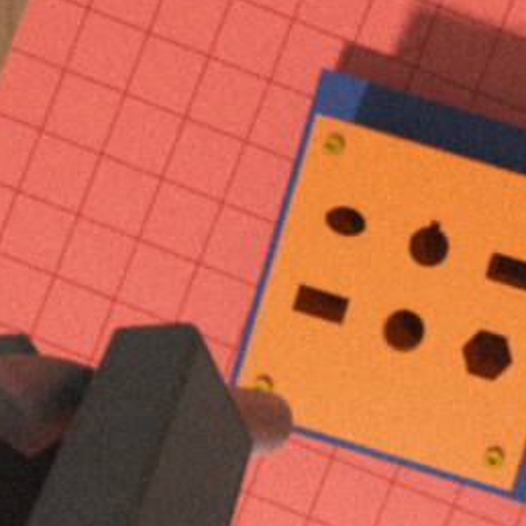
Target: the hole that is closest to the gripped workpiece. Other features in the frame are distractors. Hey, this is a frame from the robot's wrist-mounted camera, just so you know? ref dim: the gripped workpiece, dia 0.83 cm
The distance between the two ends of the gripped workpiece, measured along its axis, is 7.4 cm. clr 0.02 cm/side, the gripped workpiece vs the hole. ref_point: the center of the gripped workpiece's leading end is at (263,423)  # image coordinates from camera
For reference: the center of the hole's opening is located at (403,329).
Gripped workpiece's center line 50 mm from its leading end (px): (61,406)
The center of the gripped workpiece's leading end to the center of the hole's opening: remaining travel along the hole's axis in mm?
Can't tell exactly from nearly end-on: about 67 to 91 mm. A look from the side would settle it.
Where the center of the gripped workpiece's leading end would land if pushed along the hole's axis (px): (401,335)
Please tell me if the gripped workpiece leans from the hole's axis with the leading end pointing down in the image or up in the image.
Down
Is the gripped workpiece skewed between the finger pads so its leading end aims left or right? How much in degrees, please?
0 degrees
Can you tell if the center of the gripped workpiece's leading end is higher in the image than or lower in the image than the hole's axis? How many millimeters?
Lower, 1.3 mm
